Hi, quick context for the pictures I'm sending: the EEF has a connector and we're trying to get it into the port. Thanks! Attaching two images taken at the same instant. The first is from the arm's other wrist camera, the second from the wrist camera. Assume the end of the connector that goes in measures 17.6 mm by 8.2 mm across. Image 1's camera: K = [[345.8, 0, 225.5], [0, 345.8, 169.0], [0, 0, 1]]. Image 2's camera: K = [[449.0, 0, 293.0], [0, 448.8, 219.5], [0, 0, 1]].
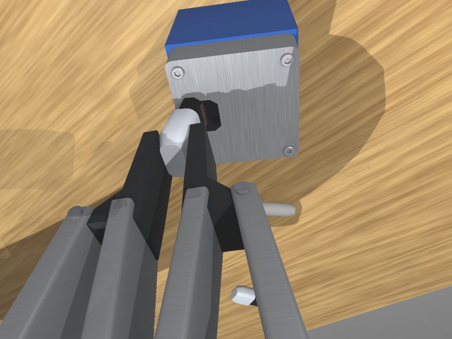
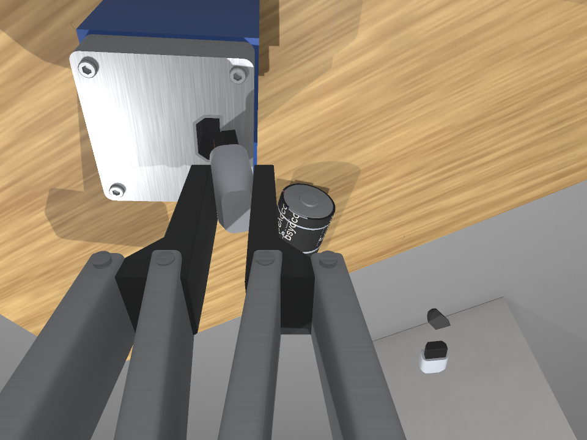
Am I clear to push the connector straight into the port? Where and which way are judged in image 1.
No. Swing the connector's back end 9° right and 3° toward the camera, pivoting on its tip. Roll it 3° clockwise, as seen from its back end. Shift the connector 0.007 m right and 0.002 m away from the camera. Then push it straight in.
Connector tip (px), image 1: (196, 112)
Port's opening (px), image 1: (211, 115)
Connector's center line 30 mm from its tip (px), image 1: (179, 151)
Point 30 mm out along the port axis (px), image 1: (207, 153)
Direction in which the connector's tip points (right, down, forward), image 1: [0.18, -0.67, 0.72]
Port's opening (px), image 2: (208, 139)
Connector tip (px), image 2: (225, 150)
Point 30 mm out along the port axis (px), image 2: (200, 187)
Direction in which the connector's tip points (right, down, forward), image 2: [-0.22, -0.65, 0.73]
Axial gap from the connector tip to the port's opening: 0.002 m
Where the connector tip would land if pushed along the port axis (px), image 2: (226, 148)
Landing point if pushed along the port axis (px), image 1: (197, 111)
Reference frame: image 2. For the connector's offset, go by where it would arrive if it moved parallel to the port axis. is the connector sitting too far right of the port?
yes
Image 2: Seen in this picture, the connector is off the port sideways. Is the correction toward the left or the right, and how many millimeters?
Toward the left, 7 mm
